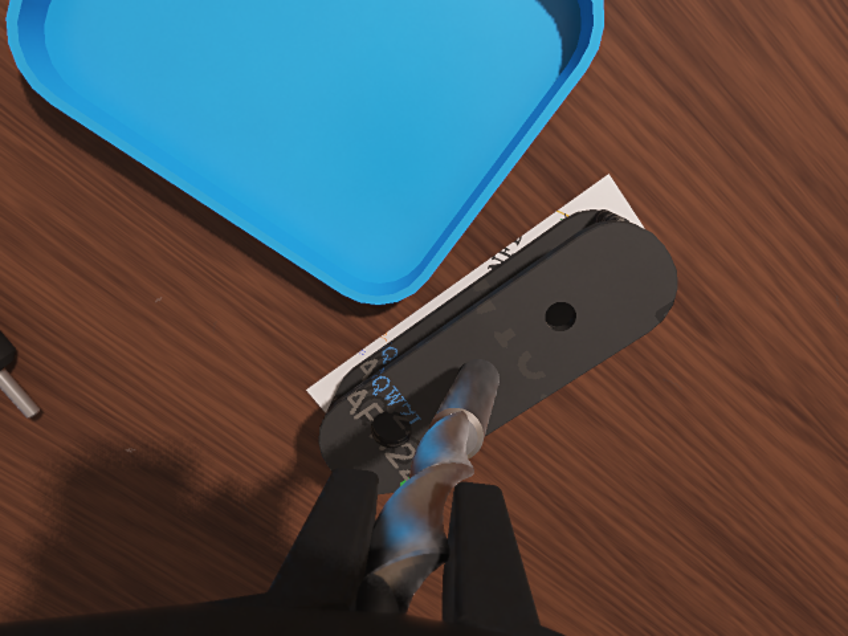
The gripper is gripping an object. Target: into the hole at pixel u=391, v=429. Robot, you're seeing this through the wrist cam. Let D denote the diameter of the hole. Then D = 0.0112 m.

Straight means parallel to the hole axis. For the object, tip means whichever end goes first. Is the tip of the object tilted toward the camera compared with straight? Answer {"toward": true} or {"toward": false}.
{"toward": false}
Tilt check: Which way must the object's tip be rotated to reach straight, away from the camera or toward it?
The tip must be rotated 7° toward the camera.
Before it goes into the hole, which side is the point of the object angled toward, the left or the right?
It's angled toward the right.
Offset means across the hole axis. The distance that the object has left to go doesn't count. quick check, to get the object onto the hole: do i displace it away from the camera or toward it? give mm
away from the camera, 21.2 mm
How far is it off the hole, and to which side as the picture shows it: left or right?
21.6 mm to the right
